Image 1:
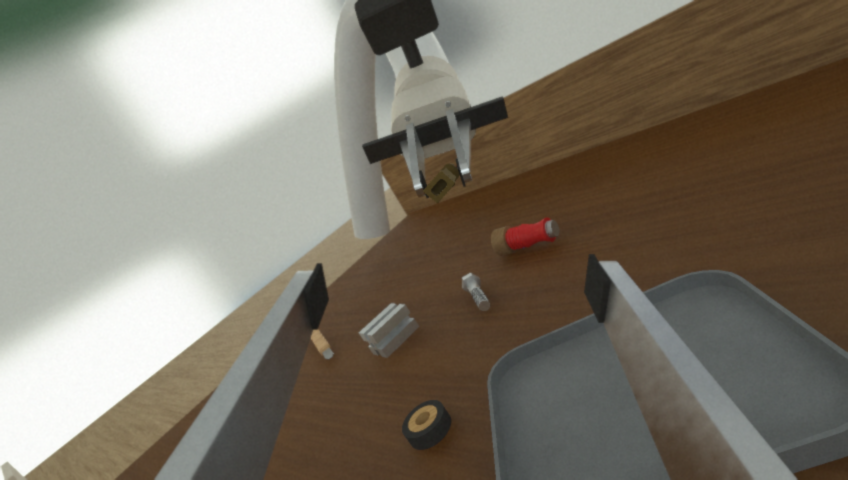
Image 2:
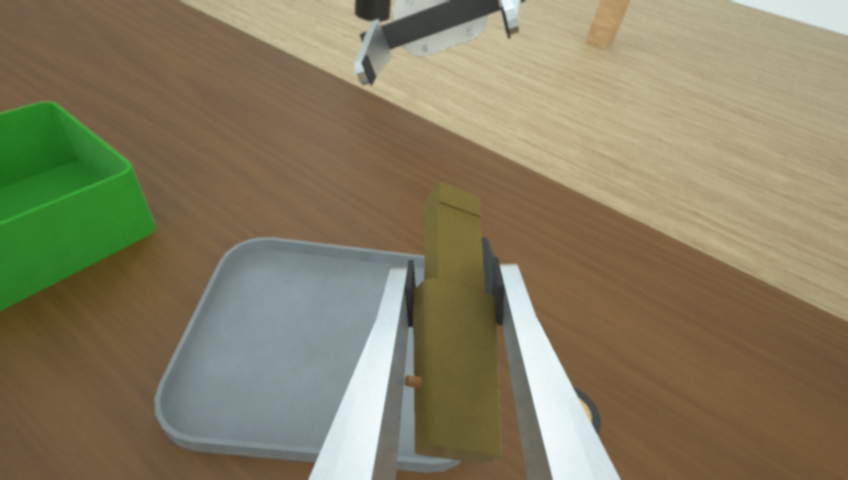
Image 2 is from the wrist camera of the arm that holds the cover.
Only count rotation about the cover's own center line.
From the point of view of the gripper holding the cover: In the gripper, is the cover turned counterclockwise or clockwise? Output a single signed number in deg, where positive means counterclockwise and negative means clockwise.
-31
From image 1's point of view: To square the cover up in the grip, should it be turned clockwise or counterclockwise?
clockwise
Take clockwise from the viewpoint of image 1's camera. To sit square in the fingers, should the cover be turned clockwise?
yes
